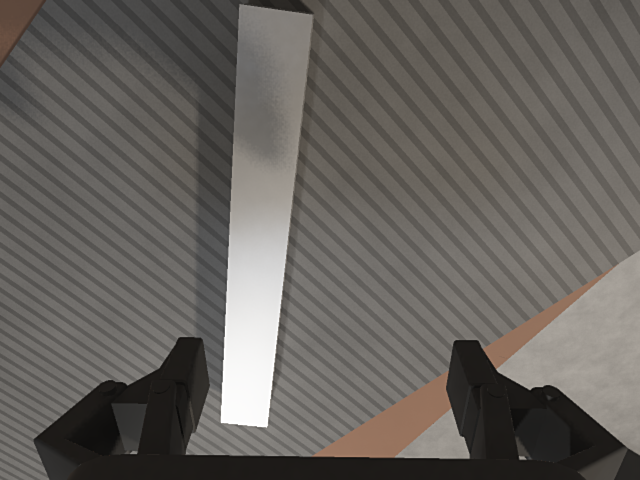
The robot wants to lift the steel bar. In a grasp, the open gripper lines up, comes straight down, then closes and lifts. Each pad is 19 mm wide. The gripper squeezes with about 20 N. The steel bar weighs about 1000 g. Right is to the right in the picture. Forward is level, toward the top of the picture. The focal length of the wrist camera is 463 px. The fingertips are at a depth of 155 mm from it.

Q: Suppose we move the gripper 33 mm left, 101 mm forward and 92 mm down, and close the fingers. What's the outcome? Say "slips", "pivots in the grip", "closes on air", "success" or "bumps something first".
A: pivots in the grip
